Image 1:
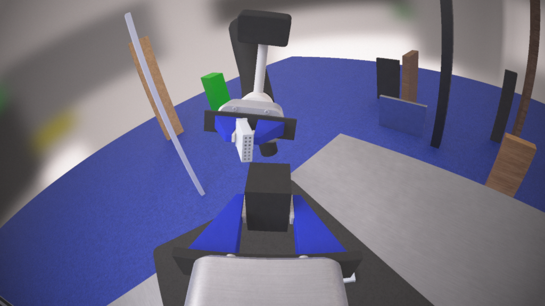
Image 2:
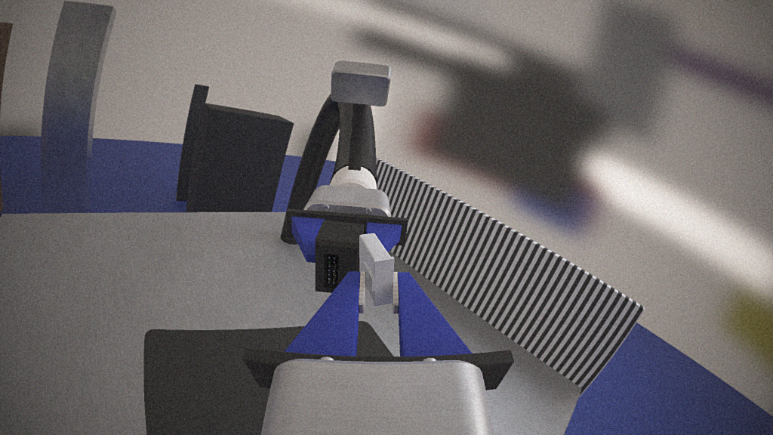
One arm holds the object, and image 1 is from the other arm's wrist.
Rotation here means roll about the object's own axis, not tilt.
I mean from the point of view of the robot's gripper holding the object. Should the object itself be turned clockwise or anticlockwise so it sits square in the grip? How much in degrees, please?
0 degrees
